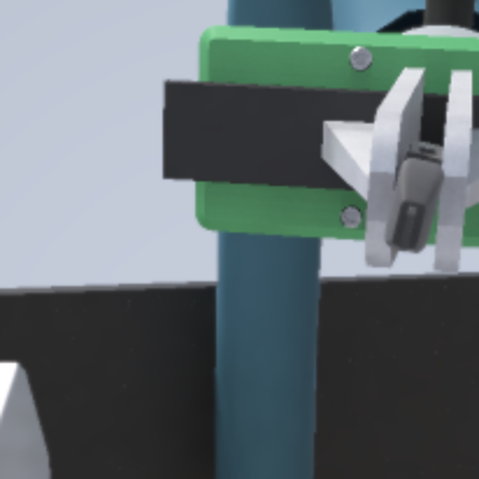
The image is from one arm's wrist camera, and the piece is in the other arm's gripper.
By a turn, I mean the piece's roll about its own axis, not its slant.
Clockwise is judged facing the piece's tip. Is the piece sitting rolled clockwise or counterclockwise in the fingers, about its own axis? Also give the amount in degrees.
10° clockwise
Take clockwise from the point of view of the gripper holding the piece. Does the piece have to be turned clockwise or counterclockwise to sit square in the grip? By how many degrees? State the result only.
10° clockwise
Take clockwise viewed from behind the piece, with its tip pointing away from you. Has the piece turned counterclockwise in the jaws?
Yes
